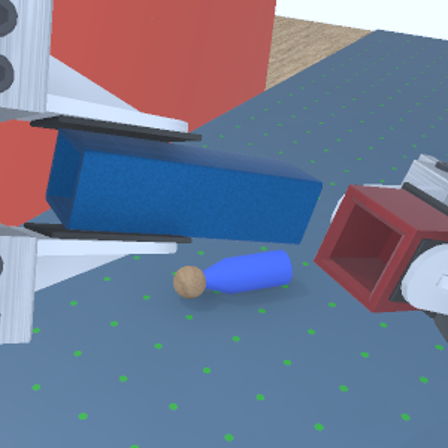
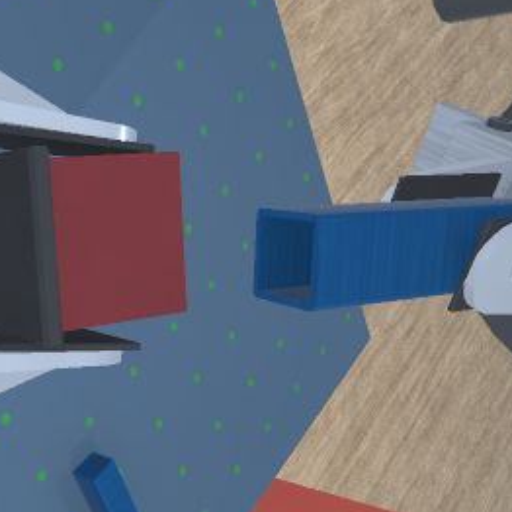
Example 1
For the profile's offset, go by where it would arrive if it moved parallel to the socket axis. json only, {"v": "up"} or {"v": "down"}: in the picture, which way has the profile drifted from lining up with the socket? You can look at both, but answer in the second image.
{"v": "down"}
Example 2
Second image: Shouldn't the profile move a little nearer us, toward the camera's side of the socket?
No
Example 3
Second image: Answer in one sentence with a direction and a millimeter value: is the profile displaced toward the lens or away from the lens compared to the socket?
It is displaced 7 mm toward the lens.
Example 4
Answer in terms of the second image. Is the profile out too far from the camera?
No
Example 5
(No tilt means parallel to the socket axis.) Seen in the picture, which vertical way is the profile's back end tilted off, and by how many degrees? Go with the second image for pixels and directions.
Down, 2°
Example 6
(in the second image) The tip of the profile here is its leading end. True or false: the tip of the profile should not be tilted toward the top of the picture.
True
